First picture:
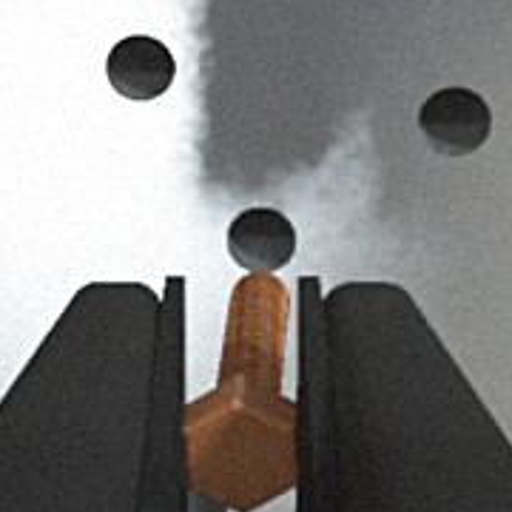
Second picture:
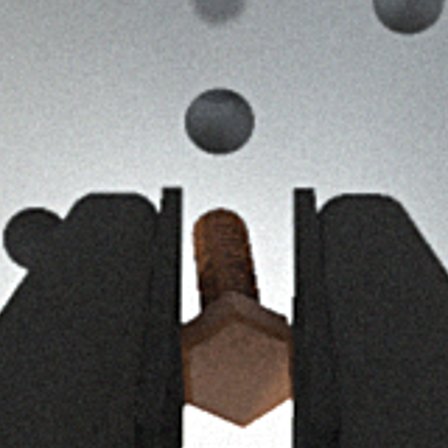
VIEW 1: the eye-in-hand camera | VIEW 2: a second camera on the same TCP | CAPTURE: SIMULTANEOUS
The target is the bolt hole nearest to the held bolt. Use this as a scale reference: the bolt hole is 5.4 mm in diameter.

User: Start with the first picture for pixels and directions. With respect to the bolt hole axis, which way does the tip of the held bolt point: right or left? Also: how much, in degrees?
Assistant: right, 2°
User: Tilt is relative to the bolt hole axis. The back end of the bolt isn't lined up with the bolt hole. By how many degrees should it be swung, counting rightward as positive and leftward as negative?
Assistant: +2°
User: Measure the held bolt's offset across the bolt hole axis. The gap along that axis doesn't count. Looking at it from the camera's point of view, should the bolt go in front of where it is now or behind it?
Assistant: behind
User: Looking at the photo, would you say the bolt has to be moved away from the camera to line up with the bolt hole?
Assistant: Yes
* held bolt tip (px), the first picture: x=260, y=297
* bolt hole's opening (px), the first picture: x=261, y=240
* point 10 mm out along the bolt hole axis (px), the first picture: x=258, y=291
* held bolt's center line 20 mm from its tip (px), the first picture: x=241, y=444
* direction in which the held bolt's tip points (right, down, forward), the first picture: [0.09, -0.27, 0.96]
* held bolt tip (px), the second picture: x=220, y=234
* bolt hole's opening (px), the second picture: x=219, y=121
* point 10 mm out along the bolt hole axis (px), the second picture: x=221, y=166
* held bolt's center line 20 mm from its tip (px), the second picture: x=237, y=359
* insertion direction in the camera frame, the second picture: [0.01, -0.22, 0.97]
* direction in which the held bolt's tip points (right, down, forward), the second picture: [-0.03, -0.20, 0.98]
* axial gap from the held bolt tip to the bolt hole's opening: 16.8 mm
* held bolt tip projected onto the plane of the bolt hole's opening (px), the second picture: x=217, y=151
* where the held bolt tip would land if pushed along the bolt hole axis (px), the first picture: x=263, y=210
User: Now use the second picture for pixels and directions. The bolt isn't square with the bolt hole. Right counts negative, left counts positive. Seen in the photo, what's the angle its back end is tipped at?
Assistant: -2°
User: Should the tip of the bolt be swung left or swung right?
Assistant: It should be swung right.
